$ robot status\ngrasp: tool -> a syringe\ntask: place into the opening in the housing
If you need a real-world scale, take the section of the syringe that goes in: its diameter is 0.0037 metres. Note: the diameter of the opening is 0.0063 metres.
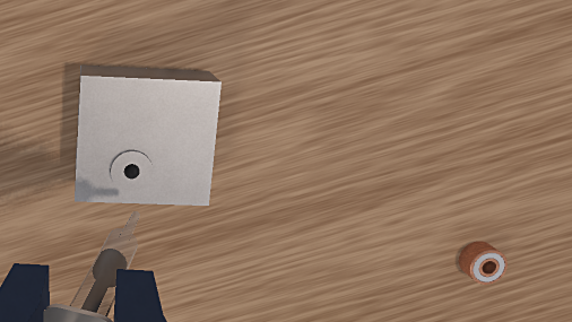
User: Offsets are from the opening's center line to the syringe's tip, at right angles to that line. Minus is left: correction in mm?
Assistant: 2.2 mm
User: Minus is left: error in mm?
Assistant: -2.2 mm
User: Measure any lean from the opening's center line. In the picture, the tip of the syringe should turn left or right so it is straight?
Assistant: left
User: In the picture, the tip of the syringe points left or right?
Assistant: right
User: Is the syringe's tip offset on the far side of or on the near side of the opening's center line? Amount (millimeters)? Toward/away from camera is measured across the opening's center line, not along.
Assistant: Far side, 9.6 mm
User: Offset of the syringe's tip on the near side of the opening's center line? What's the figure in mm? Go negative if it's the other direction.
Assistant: -9.6
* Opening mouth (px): (131, 171)
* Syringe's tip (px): (136, 214)
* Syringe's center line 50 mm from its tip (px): (94, 299)
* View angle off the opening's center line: 24°
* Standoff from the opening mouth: 16.2 mm
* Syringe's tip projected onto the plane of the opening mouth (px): (131, 194)
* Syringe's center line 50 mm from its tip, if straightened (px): (156, 303)
